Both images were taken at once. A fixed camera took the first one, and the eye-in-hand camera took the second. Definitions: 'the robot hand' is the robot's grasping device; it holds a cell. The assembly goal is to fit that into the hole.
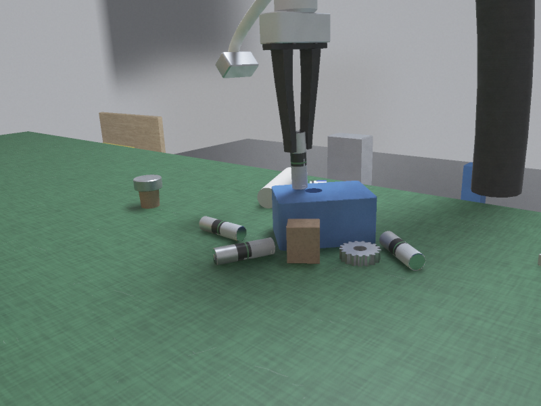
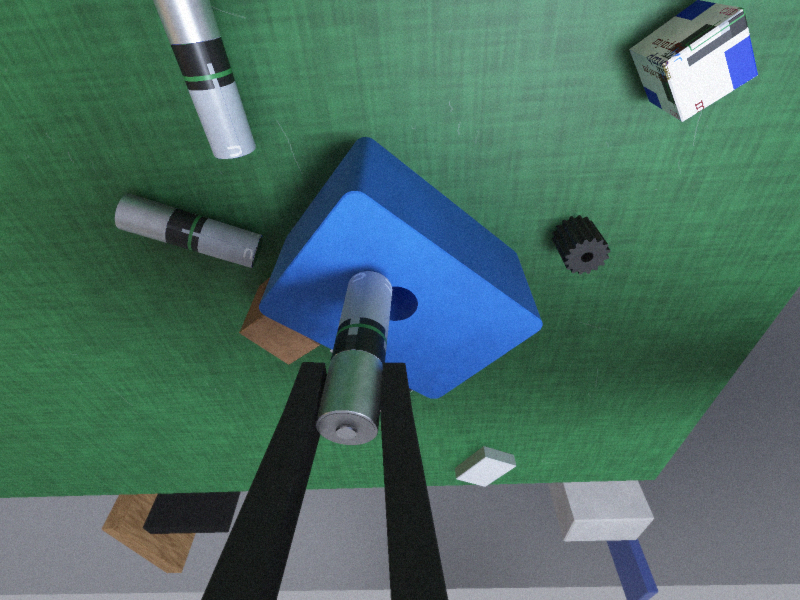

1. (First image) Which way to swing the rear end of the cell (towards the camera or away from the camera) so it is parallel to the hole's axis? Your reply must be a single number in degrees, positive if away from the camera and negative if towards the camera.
1.6
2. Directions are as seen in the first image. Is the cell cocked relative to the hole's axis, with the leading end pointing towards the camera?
No
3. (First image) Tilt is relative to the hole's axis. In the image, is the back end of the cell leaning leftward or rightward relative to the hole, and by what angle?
Leftward, 1.9°
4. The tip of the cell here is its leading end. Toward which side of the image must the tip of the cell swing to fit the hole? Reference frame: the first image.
Left
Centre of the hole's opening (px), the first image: (313,190)
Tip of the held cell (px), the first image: (299,187)
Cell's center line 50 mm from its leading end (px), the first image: (297,145)
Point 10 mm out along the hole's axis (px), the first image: (313,182)
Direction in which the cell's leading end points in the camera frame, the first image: [0.08, 0.94, 0.32]
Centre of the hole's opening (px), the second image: (394,304)
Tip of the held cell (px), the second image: (370,288)
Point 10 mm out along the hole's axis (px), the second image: (394,320)
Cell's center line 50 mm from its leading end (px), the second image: (353,387)
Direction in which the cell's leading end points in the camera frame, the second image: [0.05, -0.65, 0.75]
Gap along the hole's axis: 4 mm
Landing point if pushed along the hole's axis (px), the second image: (370,282)
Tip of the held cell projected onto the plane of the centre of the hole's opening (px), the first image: (300,190)
